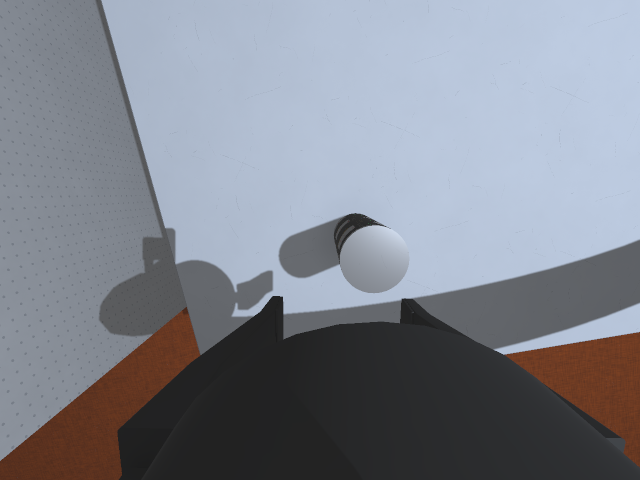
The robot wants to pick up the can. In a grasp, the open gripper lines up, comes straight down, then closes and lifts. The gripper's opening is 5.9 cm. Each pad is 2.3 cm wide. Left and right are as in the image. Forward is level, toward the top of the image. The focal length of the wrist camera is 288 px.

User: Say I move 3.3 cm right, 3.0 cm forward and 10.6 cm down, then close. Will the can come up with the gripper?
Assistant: Yes.

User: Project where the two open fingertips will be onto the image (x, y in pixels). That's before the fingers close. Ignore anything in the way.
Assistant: [338, 231] and [407, 232]

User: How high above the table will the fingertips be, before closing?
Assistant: 10.5 cm

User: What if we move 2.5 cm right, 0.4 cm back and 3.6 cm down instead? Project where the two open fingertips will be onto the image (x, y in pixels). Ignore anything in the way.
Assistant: [330, 300] and [424, 302]

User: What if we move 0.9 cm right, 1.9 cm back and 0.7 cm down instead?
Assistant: [302, 345] and [412, 347]
